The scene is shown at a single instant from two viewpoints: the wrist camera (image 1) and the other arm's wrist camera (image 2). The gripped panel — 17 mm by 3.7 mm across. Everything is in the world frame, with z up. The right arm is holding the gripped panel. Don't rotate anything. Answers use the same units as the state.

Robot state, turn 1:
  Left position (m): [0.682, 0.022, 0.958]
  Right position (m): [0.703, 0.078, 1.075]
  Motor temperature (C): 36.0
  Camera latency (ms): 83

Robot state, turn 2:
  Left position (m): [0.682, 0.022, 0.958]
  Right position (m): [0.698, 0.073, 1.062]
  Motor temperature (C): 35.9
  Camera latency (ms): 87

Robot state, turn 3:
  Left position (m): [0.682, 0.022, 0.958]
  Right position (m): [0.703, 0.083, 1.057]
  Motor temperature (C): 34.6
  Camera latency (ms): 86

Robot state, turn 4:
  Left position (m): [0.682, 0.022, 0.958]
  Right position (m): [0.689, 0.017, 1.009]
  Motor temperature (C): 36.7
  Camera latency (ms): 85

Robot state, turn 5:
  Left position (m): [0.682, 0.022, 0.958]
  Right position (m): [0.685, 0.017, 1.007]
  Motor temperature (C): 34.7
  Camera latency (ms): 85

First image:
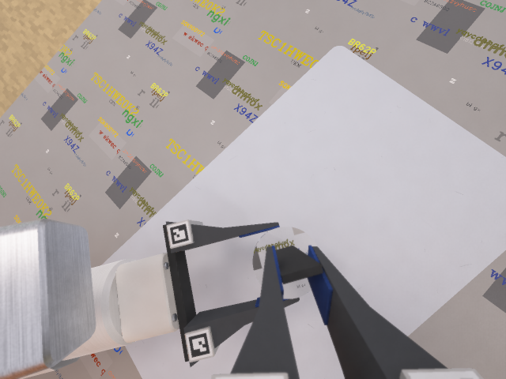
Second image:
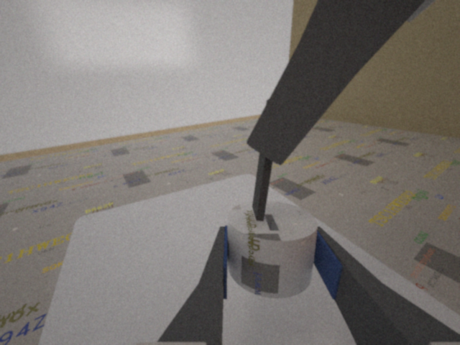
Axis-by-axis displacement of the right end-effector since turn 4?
[-0.004, 0.000, -0.002]
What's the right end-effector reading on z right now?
1.007 m
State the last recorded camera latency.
85 ms
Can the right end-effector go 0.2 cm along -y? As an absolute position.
[0.685, 0.015, 1.007]
